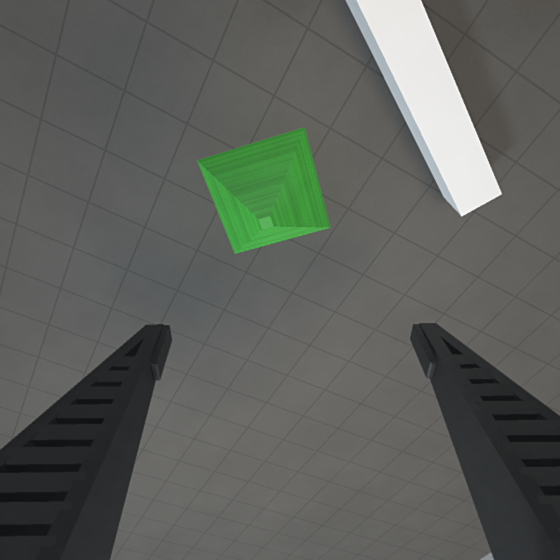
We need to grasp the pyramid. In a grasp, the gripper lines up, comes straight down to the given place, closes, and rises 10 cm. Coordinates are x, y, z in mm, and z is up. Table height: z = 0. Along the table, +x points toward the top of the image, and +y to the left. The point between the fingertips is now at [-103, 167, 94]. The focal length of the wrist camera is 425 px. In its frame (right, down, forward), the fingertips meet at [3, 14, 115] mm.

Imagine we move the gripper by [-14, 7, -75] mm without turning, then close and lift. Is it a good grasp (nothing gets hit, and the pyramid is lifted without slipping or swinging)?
No.
